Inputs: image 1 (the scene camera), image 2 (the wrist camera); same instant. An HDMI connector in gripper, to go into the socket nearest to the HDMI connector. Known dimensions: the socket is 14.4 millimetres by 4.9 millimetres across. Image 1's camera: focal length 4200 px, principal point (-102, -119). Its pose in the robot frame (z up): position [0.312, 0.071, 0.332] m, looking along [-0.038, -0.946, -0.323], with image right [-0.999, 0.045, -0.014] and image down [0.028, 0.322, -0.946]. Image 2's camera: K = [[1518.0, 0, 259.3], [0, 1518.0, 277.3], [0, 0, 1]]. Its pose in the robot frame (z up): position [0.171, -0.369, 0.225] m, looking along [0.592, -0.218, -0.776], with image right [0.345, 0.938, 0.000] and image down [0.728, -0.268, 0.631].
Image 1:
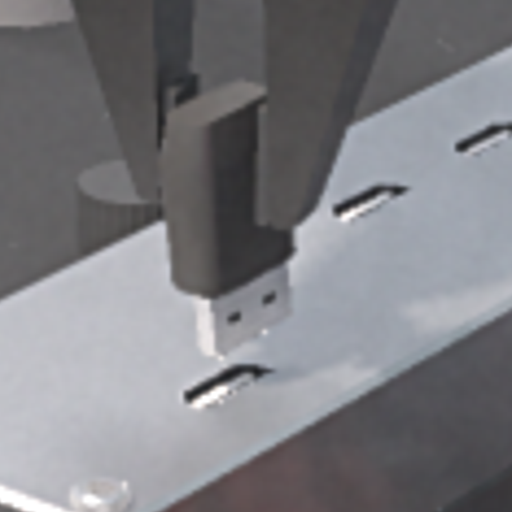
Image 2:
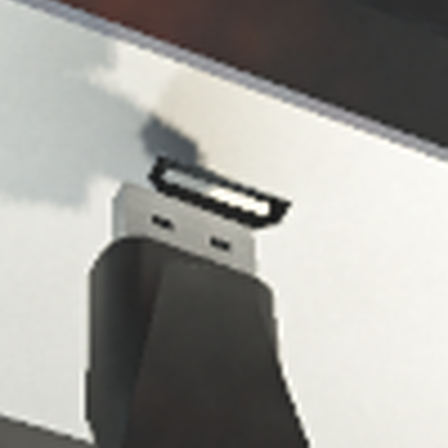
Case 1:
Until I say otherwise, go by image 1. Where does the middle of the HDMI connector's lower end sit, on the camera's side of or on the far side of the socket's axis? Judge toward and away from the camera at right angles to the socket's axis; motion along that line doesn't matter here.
far side

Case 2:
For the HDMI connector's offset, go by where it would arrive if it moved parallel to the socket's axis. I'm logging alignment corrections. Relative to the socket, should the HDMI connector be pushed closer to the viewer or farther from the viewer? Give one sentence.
It should be pushed closer to the viewer.

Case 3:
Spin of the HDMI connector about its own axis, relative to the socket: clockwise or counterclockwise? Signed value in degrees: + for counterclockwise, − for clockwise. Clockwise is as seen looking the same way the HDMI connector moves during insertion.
-6

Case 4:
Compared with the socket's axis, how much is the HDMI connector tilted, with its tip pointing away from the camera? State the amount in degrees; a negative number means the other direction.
3

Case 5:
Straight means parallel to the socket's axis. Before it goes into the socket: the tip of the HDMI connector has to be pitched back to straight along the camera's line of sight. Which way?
Toward the lens

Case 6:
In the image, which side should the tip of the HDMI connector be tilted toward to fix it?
Left

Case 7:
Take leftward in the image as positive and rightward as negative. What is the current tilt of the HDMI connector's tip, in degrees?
-6°

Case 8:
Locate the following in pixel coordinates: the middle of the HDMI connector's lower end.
(242, 333)

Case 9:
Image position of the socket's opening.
(223, 384)

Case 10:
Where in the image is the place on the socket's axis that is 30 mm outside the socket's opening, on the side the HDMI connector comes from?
(226, 164)

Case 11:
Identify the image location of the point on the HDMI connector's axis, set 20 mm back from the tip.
(226, 191)

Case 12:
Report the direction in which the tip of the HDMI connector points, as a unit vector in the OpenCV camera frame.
[0.13, 0.93, 0.35]

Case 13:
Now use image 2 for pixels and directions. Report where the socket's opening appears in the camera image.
(216, 197)

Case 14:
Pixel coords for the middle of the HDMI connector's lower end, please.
(179, 218)

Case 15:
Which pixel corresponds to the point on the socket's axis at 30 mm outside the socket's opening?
(208, 405)

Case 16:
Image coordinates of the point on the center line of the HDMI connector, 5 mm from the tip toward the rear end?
(180, 254)

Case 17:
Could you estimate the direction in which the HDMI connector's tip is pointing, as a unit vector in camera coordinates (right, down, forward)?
[-0.07, -0.70, 0.71]

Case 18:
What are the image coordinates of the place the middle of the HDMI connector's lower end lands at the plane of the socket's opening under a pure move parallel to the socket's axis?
(181, 185)

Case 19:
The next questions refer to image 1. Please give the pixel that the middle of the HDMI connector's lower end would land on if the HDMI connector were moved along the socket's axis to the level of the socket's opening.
(241, 374)

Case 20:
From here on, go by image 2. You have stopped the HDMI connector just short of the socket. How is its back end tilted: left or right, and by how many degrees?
Right, 4°

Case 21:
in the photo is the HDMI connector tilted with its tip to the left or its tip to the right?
left

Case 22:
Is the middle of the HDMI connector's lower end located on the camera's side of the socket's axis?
yes
